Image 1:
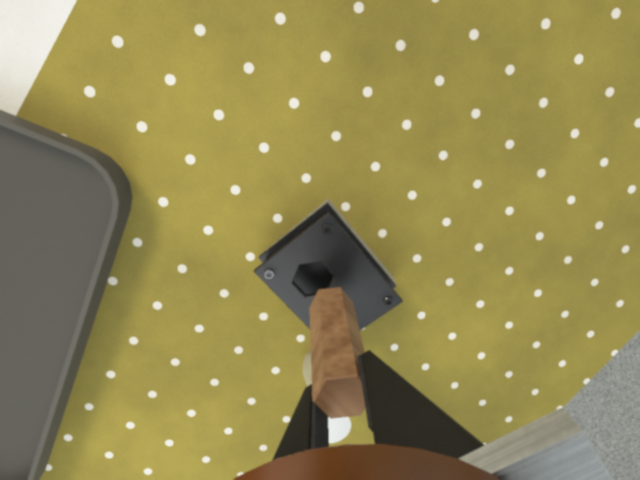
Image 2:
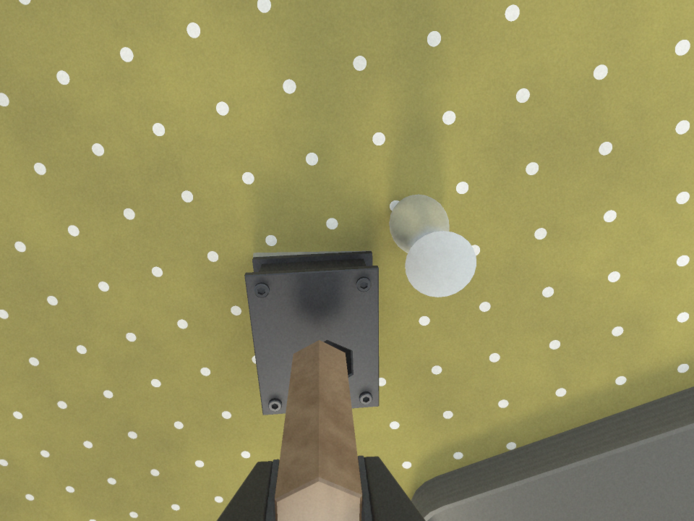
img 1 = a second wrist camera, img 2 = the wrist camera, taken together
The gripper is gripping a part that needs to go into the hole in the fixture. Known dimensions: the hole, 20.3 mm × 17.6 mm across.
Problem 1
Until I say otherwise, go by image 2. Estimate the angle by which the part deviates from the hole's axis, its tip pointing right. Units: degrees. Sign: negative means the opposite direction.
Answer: 0.2

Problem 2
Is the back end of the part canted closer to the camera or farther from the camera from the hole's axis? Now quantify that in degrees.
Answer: 2.5° closer

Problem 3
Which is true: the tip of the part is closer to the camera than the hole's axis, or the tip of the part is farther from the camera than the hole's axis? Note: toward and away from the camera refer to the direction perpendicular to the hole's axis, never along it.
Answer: Closer

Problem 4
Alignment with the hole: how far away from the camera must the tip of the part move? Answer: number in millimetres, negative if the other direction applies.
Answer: 9
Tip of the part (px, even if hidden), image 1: (331, 304)
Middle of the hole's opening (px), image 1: (313, 280)
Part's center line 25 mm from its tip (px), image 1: (335, 338)
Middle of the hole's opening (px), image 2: (328, 364)
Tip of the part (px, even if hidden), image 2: (319, 365)
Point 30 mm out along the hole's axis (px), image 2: (330, 422)
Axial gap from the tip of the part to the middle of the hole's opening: 14 mm
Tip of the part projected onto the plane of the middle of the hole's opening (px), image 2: (319, 343)
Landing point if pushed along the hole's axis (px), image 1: (329, 289)

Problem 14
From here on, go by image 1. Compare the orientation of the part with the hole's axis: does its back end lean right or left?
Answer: Right

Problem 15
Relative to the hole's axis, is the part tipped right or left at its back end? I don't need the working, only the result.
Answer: Right
